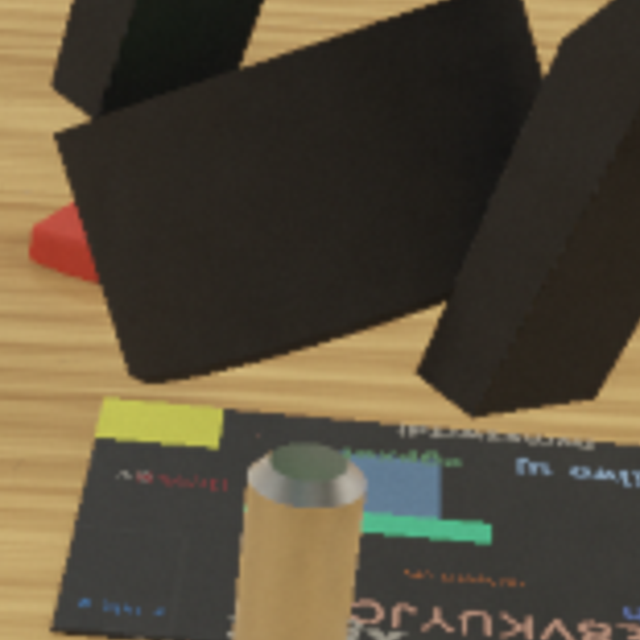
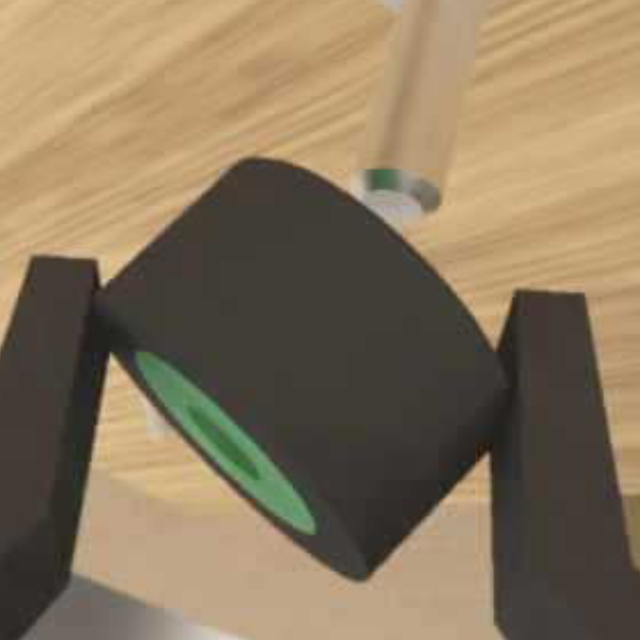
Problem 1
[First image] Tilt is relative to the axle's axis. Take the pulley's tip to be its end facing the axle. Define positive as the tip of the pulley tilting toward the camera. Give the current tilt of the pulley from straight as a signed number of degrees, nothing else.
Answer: 19
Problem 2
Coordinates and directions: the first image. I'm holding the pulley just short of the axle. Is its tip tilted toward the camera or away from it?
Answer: Toward the camera.
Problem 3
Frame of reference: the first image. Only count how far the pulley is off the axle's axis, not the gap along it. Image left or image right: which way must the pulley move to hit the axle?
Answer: Image left
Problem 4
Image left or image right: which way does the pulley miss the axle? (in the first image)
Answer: Image right
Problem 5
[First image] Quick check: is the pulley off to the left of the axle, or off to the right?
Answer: It's off to the right.
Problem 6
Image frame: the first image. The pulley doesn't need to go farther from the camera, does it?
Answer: No, it doesn't.
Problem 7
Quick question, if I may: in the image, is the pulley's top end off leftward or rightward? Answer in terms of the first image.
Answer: It is off 23° leftward.
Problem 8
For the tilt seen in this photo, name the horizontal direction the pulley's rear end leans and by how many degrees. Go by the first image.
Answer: Left, 23°
